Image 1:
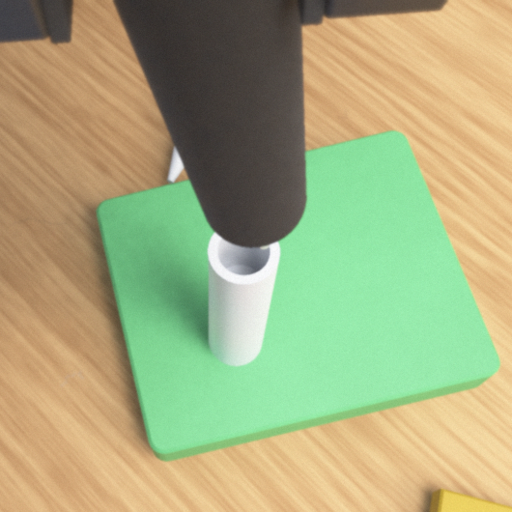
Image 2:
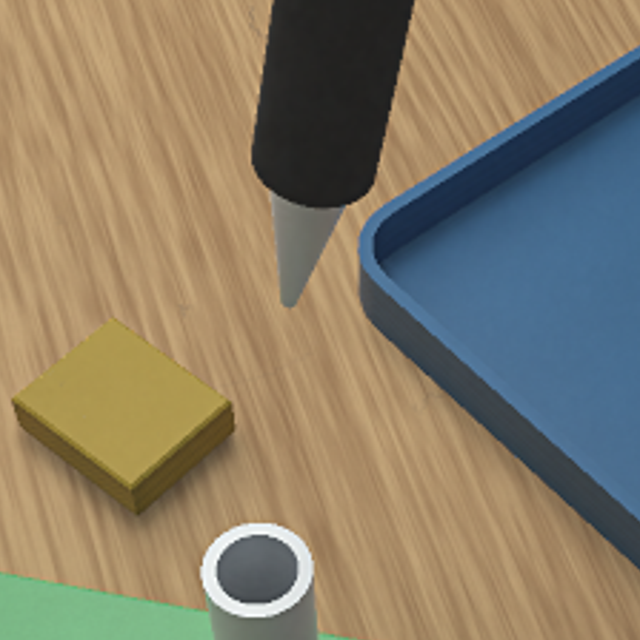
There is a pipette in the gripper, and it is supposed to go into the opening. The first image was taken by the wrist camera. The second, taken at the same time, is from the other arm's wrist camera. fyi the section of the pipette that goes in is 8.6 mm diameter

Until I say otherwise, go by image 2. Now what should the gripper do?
Swing the pipette's back end 10° left and 3° toward the camera, pivoting on its leading end. Move the pipette 6.5 mm left and 11.9 mm toward the camera. Then slide it straight in.
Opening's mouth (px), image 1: (243, 251)
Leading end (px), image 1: (263, 243)
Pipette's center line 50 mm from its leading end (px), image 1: (225, 69)
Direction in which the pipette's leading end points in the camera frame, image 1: [0.23, 0.23, 0.95]
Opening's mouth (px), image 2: (257, 569)
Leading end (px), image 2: (288, 301)
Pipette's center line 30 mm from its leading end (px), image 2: (330, 72)
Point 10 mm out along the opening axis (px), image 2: (251, 523)
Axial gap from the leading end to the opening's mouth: 33.5 mm
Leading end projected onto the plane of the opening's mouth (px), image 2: (303, 481)
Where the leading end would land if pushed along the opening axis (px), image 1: (252, 320)
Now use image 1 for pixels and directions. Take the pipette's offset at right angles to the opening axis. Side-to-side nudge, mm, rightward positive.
-2.9 mm
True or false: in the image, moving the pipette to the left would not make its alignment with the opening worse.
True
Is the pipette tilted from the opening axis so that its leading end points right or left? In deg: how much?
Right, 6°
